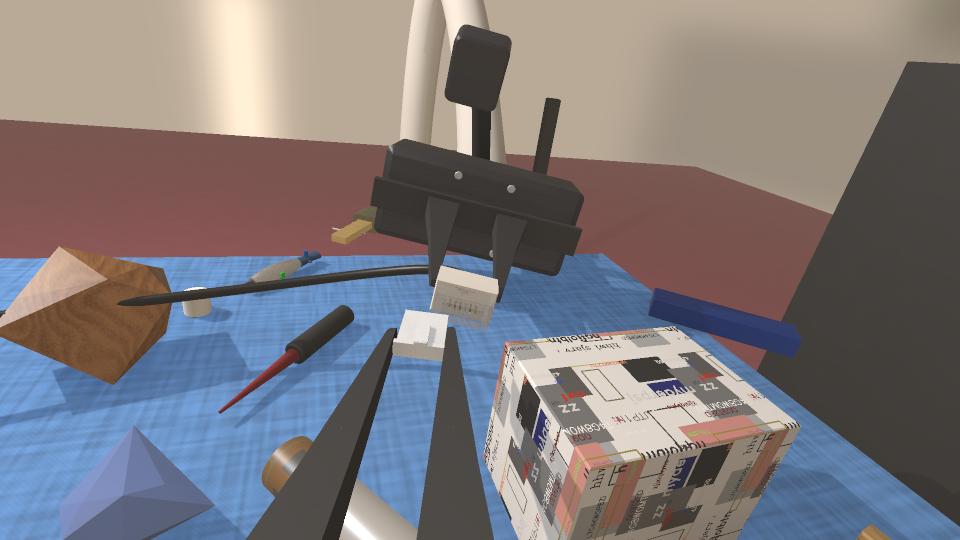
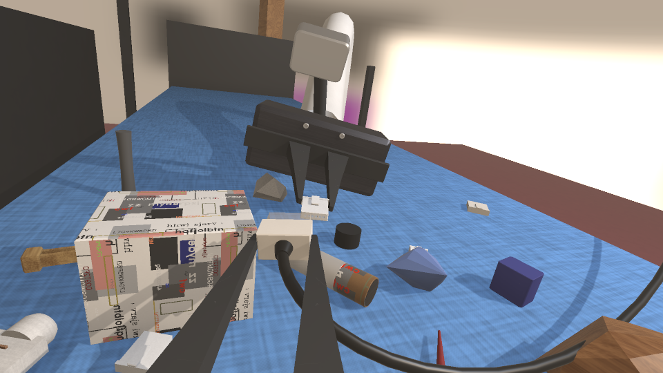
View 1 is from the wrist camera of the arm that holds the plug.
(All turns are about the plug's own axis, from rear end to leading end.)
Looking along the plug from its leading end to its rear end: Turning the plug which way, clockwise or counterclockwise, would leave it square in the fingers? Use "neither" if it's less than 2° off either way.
clockwise

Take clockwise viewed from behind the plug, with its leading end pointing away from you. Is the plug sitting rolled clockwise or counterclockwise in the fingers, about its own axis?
clockwise
